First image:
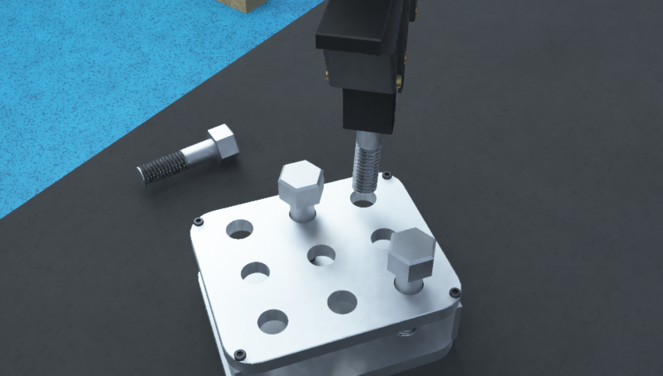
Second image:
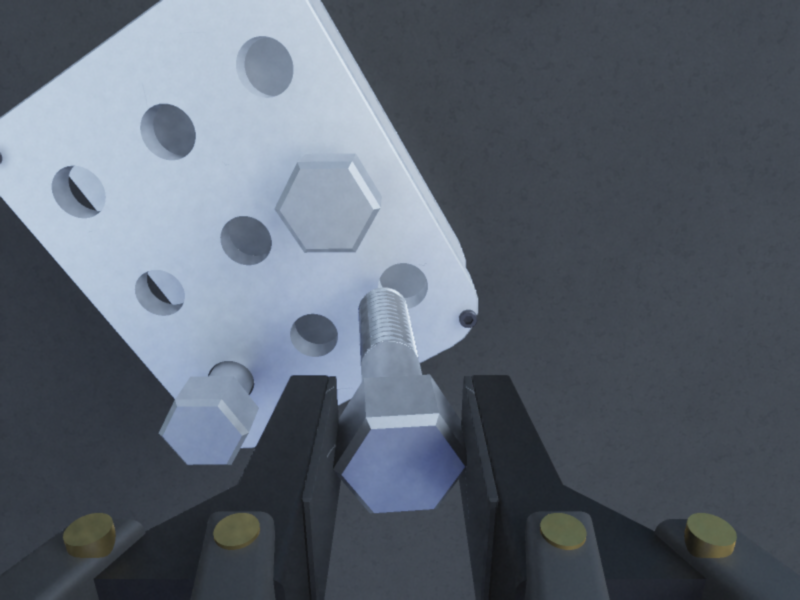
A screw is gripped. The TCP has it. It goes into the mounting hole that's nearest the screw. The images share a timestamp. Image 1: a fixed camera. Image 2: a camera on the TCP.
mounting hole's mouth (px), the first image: (363, 198)
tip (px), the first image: (364, 187)
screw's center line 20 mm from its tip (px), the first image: (368, 152)
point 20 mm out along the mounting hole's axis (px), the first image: (364, 167)
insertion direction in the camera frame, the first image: [0.00, 0.72, 0.70]
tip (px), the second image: (382, 308)
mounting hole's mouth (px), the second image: (403, 286)
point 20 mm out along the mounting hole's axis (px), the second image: (403, 318)
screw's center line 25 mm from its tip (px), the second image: (389, 363)
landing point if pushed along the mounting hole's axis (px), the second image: (384, 290)
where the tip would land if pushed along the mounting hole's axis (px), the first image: (363, 205)
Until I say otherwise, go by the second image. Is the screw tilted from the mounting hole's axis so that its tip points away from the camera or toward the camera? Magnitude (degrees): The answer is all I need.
3° toward
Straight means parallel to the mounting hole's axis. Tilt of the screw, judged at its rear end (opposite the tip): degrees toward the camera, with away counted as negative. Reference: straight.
-3°
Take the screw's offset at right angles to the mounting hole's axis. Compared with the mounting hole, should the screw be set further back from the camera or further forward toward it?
Further forward
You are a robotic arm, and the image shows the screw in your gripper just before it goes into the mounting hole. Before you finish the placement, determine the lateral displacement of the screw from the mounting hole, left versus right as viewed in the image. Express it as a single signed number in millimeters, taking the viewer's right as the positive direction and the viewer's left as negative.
-5 mm
